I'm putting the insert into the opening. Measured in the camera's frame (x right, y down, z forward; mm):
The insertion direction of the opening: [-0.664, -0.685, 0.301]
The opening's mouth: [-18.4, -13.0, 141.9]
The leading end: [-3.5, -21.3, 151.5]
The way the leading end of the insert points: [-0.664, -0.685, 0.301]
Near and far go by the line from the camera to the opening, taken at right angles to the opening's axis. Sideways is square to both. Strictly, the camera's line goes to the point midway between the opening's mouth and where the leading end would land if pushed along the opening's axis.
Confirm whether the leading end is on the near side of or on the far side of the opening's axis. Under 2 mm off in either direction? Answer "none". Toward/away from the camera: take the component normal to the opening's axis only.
Far side

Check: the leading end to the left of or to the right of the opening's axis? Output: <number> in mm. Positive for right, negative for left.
16

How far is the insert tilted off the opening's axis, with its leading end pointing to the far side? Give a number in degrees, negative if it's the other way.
0
